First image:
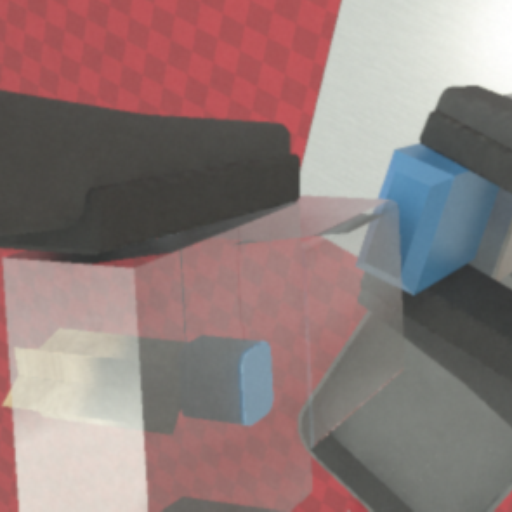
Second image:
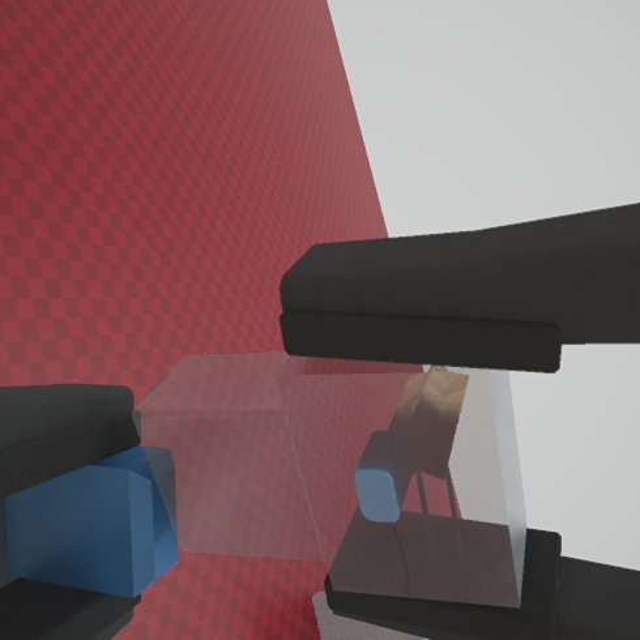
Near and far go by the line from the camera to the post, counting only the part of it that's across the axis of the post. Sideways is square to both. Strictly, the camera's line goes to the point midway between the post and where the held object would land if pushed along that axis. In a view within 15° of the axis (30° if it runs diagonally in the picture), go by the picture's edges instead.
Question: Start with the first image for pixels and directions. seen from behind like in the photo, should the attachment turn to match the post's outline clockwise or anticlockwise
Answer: clockwise
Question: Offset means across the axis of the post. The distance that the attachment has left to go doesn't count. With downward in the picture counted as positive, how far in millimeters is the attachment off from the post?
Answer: +4 mm
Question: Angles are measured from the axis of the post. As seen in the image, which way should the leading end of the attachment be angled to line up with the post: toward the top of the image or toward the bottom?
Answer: bottom
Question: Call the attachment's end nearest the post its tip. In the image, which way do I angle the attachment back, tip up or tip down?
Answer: Tip down
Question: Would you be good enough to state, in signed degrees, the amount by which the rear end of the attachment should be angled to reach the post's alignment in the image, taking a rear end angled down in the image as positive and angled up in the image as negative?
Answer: -3°
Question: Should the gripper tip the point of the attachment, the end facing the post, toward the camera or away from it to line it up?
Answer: Away from it
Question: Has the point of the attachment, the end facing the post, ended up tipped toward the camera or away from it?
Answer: Toward the camera
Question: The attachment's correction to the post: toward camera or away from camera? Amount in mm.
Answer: Toward camera, 9 mm.
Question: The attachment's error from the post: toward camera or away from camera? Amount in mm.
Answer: Away from camera, 9 mm.
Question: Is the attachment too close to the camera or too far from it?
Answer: Too far
